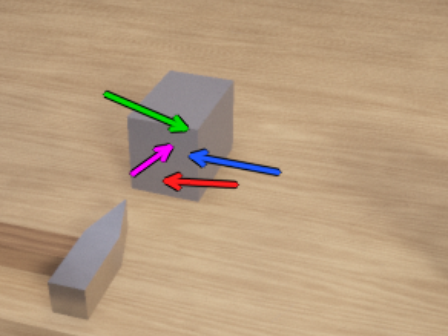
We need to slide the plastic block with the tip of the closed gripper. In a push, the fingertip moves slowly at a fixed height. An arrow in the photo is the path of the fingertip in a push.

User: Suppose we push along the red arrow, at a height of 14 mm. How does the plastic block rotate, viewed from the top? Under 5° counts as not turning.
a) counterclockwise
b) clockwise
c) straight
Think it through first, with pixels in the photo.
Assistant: The push goes from (235, 184) to (166, 180).
In the photo, it goes mostly left.
The center of mass is at (183, 133). Projected to the push's height, it's at (183, 150).
The push's line passes below the center of mass.
Pushing left, below the center of mass, turns it clockwise.
Answer: b
